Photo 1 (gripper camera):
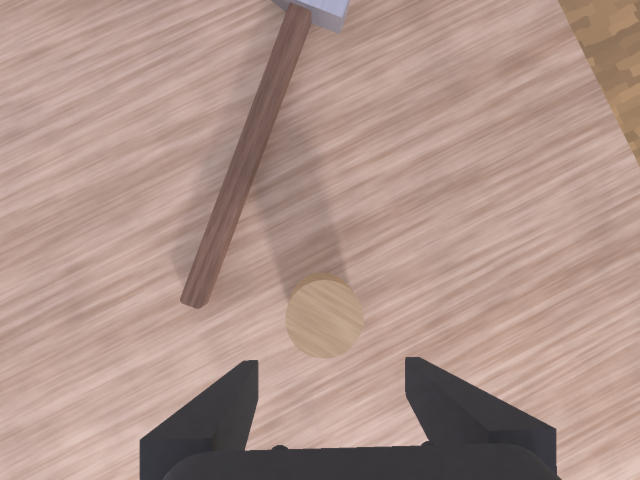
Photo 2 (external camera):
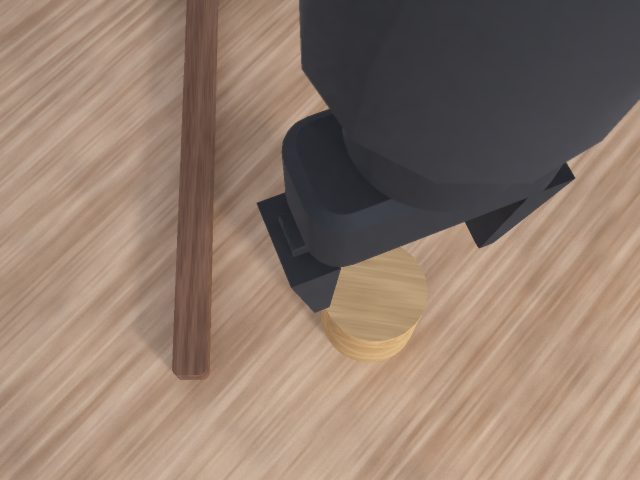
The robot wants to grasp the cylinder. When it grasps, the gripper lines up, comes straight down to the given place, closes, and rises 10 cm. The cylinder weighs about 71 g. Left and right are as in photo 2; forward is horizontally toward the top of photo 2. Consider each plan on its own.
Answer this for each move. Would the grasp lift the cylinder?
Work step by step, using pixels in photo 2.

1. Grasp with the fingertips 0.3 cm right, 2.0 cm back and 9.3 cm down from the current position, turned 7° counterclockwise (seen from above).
Open fingertips: [328, 385] and [439, 324]
Their height above the table: 3.2 cm
Way in: clear.
The fingers overlap it by 2.1 cm from their tips.
They only catch its edge, so the first finger pushes it aside.
Answer: No.

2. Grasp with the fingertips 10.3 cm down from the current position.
Open fingertips: [319, 343] and [433, 298]
Their height above the table: 2.3 cm
Way in: clear.
The fingers overlap it by 3.1 cm from their tips.
Width at the pads: 5.3 cm
Once gripped, the pads press on it head-on.
Weight: about 71 g
Center of mass: [371, 303], 0.9 cm horizontally from the middle of where it's gripped
The pads can hold that.
Answer: Yes.

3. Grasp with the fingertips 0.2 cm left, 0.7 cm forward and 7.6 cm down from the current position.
Open fingertips: [316, 317] and [437, 270]
Their height above the table: 4.9 cm
Way in: clear.
The fingers overlap it by 0.4 cm from their tips.
Width at the pads: 5.2 cm
Once gripped, the pads press on it head-on.
Weight: about 71 g
Center of mass: [371, 303], 0.2 cm horizontally from the middle of where it's gripped
The pads can hold that.
Answer: Yes.

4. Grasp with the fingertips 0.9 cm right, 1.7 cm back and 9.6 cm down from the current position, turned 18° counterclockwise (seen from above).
Open fingertips: [348, 390] and [443, 309]
Their height above the table: 3.0 cm
Way in: clear.
The fingers overlap it by 2.3 cm from their tips.
They meet a corner or a slope.
That's too steep for friction to hold.
Answer: No.

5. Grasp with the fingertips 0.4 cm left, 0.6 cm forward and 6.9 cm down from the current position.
Open fingertips: [311, 317] and [434, 268]
Their height above the table: 5.6 cm
Way in: clear.
Between the pads: nothing. They close 0.3 cm short of it.
Answer: No.

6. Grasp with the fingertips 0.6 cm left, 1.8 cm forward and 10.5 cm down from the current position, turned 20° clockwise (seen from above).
Open fingertips: [304, 292] and [425, 287]
Their height above the table: 2.1 cm
Way in: clear.
The fingers overlap it by 3.2 cm from their tips.
Width at the pads: 5.3 cm
Once gripped, the pads press on it head-on.
Weight: about 71 g
Center of mass: [371, 303], 0.9 cm horizontally from the middle of where it's gripped
The pads can hold that.
Answer: Yes.
